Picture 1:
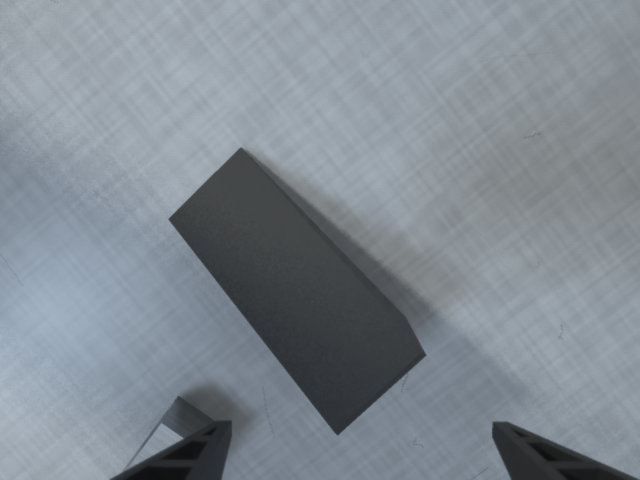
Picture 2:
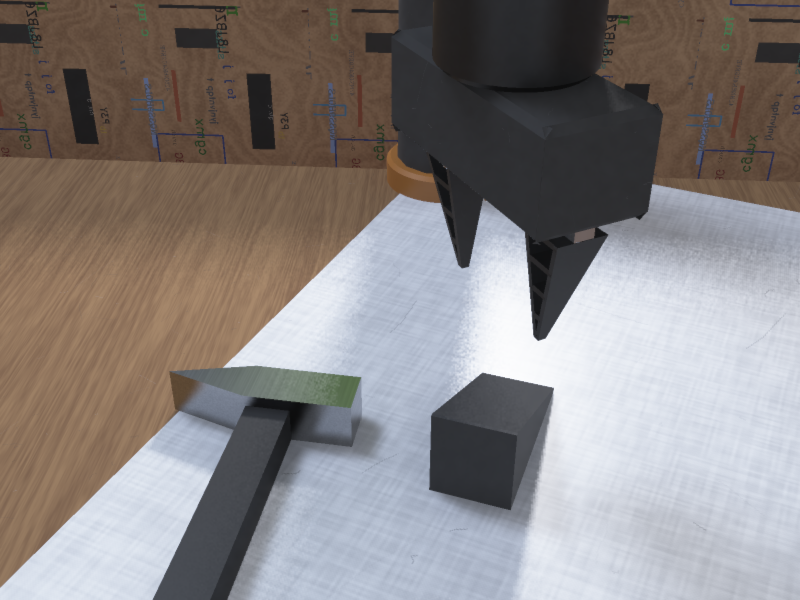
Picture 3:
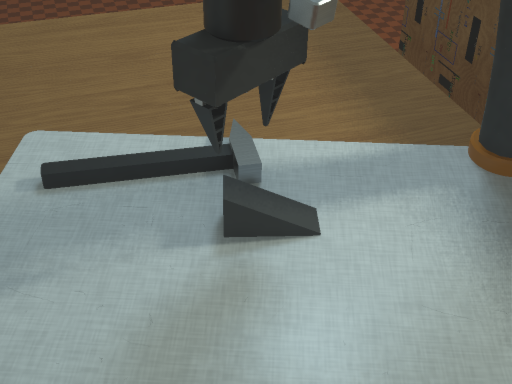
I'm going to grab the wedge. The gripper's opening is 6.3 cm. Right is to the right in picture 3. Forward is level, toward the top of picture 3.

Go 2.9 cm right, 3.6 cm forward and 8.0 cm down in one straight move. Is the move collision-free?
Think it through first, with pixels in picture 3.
Path of the gripper's tip: (242, 138) to (270, 184)
Height above the table: 10.8 cm to 2.8 cm
After 8.0 cm, a finger hits the wedge at (243, 192).
Answer: No.
